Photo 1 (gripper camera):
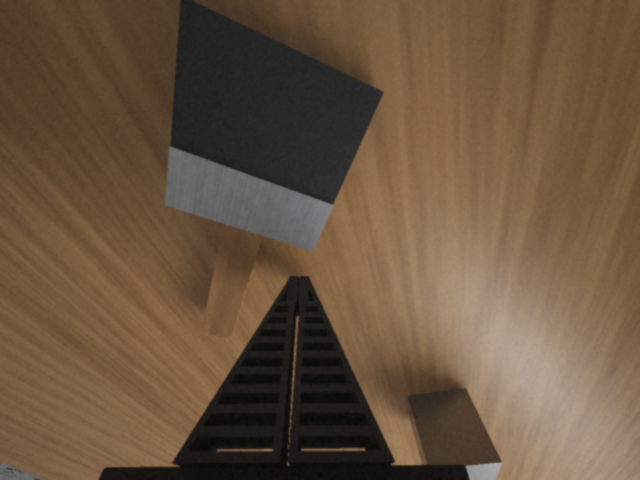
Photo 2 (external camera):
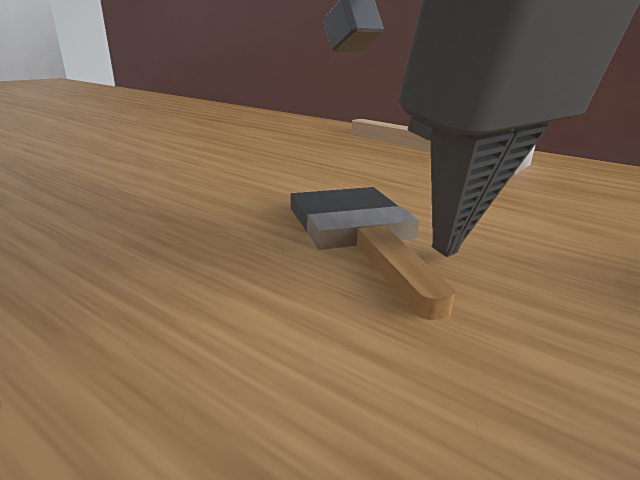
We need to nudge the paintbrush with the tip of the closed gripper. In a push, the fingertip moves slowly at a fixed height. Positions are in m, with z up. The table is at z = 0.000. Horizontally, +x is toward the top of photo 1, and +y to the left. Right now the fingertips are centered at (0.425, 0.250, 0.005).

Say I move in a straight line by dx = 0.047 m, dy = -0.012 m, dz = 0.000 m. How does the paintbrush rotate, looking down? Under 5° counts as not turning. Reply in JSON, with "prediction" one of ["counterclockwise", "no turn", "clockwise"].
{"prediction": "counterclockwise"}

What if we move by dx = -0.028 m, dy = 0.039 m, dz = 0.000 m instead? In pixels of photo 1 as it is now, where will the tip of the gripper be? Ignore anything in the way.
(238, 316)
